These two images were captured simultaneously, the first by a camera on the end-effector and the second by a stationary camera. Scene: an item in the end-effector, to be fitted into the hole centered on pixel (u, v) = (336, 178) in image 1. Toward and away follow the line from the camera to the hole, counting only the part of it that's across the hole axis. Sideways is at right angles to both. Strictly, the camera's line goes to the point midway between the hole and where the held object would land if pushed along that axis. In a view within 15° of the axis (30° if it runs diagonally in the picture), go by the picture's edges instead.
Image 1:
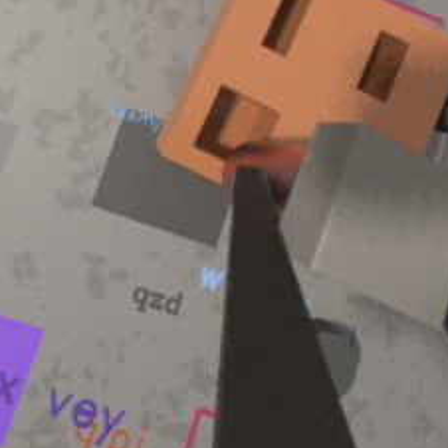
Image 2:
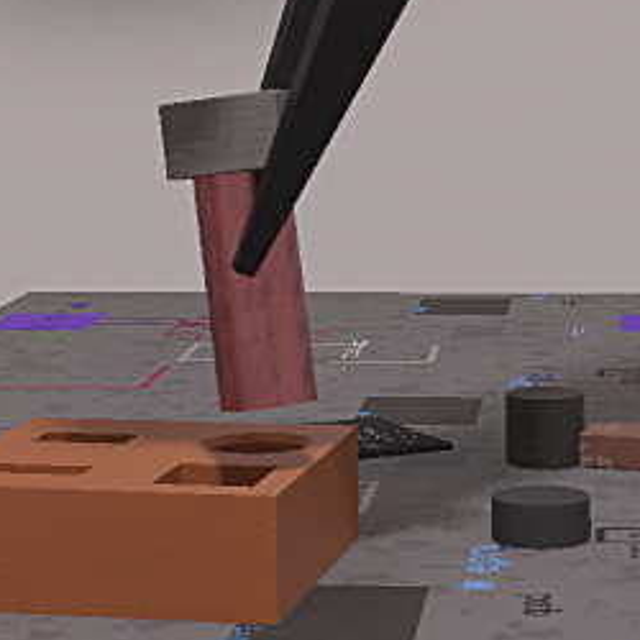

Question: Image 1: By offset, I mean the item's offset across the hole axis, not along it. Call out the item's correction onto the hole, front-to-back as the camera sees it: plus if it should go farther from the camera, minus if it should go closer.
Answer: +32.0 mm
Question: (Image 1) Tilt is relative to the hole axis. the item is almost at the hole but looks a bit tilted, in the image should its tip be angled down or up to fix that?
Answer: its tip should be angled up.
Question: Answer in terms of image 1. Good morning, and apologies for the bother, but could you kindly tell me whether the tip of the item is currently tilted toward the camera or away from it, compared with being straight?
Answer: Toward
